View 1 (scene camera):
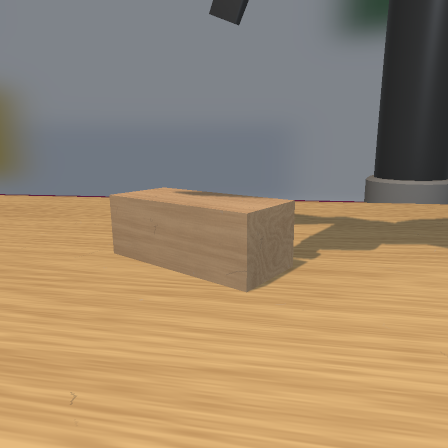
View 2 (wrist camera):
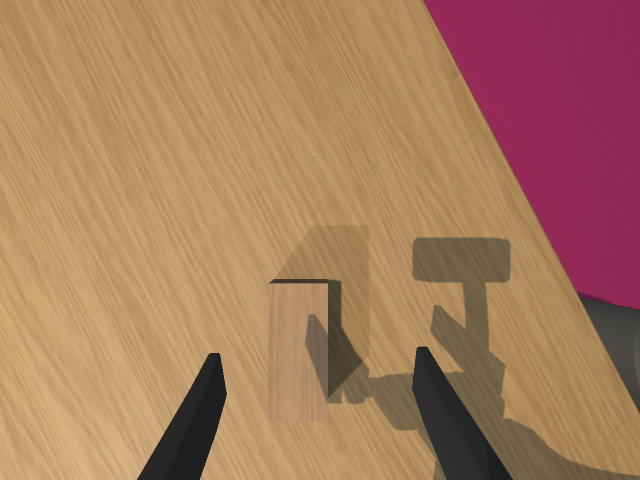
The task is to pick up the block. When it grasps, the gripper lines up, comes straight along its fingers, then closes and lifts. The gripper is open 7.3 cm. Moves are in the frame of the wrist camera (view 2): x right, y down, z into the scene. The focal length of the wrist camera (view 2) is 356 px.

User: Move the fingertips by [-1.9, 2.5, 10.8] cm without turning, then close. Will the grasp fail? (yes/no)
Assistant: no
